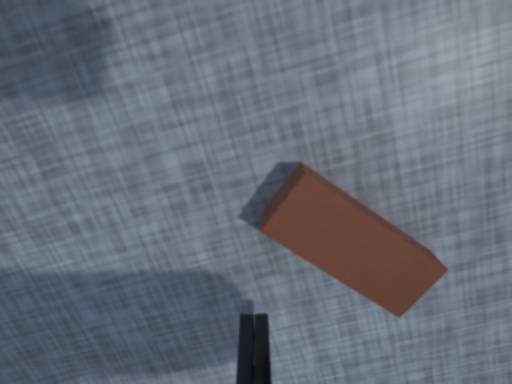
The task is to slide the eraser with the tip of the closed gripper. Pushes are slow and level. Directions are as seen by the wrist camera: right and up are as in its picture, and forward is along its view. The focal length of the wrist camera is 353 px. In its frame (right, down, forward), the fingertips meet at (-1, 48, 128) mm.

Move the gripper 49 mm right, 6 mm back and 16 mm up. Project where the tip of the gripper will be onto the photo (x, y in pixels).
(394, 284)

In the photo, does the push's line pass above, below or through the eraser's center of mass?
Below it

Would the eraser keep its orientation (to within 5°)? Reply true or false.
false

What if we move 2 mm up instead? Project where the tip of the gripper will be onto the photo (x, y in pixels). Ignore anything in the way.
(254, 317)

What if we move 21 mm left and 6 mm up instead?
(196, 305)
